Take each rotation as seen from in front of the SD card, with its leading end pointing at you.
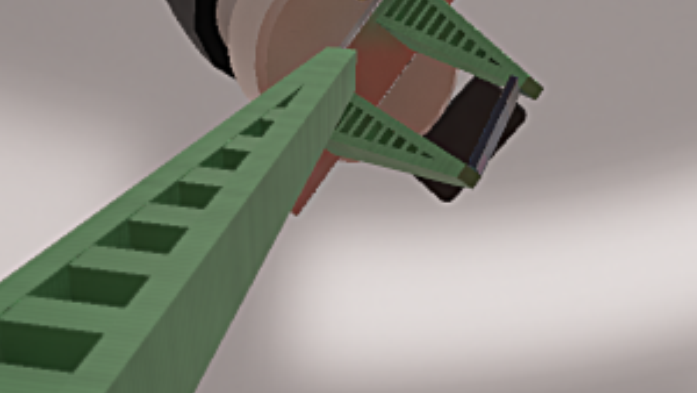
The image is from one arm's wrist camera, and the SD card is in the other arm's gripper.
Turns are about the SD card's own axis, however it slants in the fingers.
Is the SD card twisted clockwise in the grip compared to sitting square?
no
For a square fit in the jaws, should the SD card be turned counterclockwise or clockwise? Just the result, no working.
clockwise
